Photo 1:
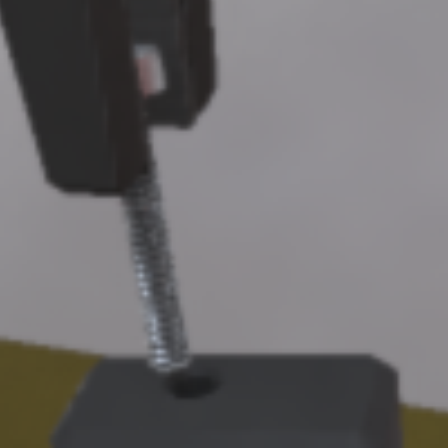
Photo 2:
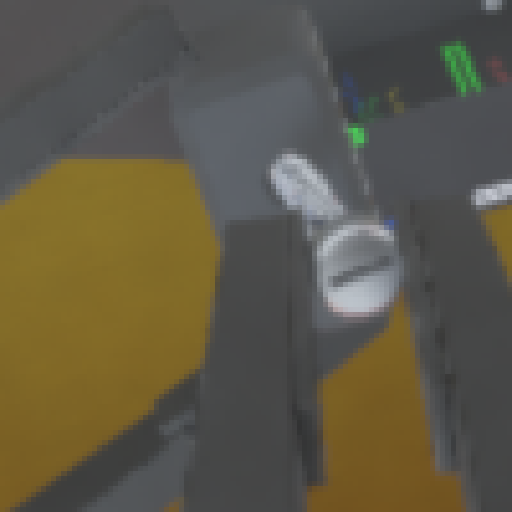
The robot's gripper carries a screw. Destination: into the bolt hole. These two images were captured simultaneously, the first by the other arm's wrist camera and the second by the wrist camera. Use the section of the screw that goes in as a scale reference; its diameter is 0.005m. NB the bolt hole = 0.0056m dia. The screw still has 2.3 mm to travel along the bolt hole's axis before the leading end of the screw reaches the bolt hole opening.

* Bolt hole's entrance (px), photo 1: [193, 381]
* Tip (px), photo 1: [171, 363]
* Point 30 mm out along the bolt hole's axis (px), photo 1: [151, 138]
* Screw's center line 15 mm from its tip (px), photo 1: [148, 239]
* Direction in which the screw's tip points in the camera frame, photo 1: [0.18, 0.91, 0.37]
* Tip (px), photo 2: [291, 171]
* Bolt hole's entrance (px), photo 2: [293, 182]
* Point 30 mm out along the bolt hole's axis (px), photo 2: [312, 294]
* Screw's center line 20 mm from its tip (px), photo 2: [326, 222]
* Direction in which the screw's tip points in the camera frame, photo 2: [-0.13, -0.23, 0.96]
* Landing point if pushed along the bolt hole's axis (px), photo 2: [290, 164]
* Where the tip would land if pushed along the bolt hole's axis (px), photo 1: [174, 380]
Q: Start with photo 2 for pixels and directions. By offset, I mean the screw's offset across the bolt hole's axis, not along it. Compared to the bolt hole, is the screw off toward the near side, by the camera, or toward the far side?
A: Toward the near side, 2.4 mm.
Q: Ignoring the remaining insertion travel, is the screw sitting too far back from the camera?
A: No.
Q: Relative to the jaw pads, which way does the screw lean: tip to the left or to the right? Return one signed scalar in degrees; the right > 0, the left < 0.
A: -11
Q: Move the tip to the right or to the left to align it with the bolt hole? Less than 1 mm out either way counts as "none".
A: none
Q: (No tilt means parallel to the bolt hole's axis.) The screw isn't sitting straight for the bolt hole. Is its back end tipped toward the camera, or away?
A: Toward
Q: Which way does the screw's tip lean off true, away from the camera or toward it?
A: Away
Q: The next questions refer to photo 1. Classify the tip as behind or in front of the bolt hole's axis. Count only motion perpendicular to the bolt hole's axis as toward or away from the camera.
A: Behind
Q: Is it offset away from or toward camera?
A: Away
